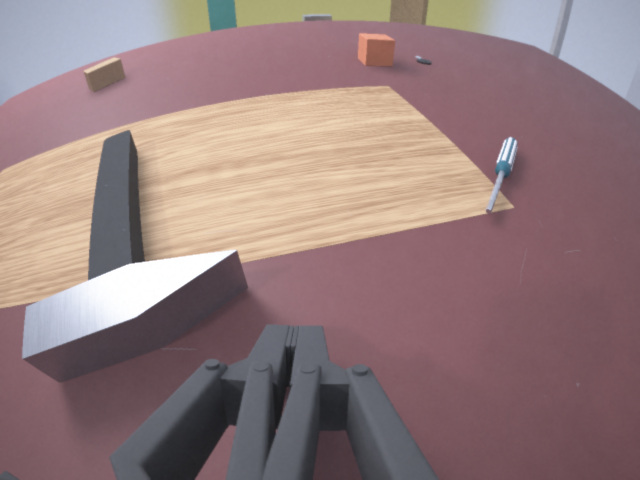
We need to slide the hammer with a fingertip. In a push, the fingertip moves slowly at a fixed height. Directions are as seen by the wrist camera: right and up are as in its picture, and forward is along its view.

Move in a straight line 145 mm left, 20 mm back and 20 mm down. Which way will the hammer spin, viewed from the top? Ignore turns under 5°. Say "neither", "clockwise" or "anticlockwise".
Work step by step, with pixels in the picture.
The push goes from [294, 345] to [23, 361].
In the picture, it goes mostly left.
The center of mass is at [111, 304]. Projected to the push's height, it's at [117, 311].
The push's line passes below the center of mass.
Pushing left, below the center of mass, turns it clockwise.
Answer: clockwise

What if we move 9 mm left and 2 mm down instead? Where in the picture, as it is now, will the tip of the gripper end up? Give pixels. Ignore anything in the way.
[272, 350]
